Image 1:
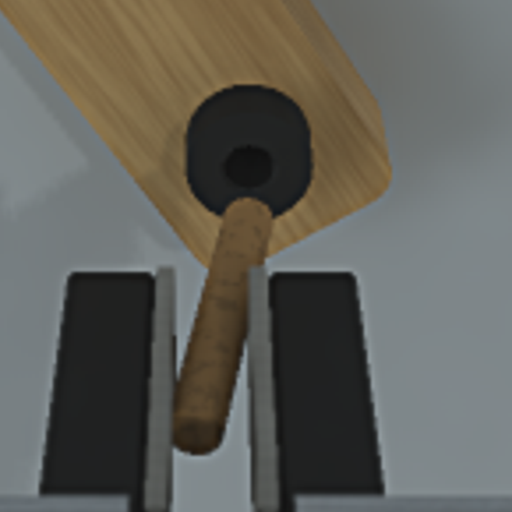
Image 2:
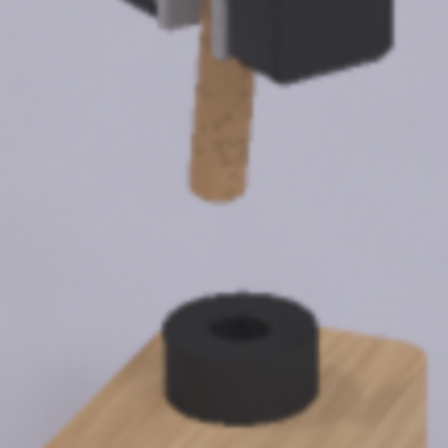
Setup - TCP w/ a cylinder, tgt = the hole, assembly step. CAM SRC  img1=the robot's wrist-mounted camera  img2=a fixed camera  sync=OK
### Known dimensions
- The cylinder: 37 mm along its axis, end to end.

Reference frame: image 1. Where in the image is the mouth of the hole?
(249, 169)
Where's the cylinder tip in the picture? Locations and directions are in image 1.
(249, 217)
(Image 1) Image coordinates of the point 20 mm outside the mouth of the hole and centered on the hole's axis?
(253, 265)
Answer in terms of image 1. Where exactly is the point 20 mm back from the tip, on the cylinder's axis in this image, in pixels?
(221, 326)
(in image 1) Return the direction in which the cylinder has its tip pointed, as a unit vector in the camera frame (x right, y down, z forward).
[0.16, -0.57, 0.81]
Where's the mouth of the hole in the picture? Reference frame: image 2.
(240, 325)
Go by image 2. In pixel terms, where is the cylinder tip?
(216, 190)
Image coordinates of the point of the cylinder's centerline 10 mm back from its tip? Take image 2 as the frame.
(224, 96)
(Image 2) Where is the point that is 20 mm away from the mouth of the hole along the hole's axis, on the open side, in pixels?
(237, 130)
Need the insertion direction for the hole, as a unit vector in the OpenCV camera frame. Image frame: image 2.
[-0.01, 0.90, 0.43]
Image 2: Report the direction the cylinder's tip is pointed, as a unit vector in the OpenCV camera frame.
[-0.11, 0.84, 0.54]
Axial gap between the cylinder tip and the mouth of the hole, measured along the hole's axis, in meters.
0.0148 m
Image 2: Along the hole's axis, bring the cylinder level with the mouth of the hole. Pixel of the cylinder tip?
(219, 334)
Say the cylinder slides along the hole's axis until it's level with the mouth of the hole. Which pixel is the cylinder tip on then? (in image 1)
(246, 149)
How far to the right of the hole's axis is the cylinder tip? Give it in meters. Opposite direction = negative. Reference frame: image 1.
-0.0002
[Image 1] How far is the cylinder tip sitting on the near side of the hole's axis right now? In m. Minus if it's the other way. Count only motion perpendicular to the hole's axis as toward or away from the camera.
+0.0027
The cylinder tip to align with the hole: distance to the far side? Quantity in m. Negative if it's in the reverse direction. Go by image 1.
+0.0027
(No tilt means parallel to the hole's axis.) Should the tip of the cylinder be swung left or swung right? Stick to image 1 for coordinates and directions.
It should be swung left.
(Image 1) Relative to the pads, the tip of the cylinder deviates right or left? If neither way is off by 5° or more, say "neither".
right
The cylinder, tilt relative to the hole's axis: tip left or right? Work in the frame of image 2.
left
